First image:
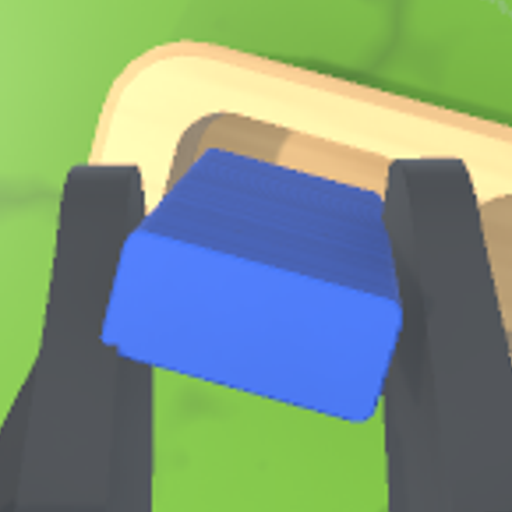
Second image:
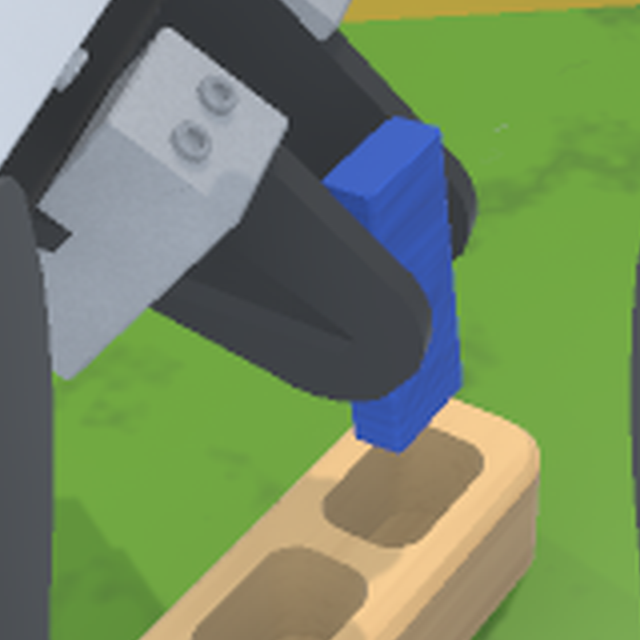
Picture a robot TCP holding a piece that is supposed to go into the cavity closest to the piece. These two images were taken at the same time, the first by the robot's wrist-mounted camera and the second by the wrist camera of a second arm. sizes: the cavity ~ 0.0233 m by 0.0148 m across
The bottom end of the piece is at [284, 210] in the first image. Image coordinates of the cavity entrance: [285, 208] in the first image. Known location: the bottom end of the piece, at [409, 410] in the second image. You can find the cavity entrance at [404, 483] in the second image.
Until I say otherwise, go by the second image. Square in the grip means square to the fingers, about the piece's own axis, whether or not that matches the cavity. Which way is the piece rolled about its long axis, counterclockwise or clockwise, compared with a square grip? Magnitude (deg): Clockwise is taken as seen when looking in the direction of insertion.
16° clockwise
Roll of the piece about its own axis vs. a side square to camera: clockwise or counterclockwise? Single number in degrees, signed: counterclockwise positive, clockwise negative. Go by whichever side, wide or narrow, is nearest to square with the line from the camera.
-36
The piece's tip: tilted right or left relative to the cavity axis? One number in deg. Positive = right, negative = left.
5
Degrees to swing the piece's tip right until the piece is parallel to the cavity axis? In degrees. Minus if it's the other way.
-5
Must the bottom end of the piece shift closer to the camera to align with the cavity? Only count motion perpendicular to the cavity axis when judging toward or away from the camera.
no
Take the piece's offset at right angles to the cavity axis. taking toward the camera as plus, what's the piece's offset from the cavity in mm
+1.0 mm
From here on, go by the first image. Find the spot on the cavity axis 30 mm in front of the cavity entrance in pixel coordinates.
[256, 241]
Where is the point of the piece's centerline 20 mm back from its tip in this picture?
[269, 259]
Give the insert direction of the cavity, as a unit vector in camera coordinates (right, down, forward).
[0.12, -0.12, 0.99]
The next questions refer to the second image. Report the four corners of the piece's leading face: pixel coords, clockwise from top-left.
[417, 366], [466, 382], [401, 456], [351, 438]
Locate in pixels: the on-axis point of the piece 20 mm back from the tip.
[395, 283]
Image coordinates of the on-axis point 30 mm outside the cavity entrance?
[405, 301]
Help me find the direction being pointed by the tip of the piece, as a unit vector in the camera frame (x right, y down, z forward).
[0.12, 0.79, 0.60]
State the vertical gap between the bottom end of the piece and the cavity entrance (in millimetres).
13.5
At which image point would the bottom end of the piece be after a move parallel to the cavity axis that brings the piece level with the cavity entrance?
[408, 489]
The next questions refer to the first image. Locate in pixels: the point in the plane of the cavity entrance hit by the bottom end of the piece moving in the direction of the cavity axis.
[294, 199]
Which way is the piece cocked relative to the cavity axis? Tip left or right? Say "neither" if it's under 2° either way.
neither
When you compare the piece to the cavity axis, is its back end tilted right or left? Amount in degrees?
1° right
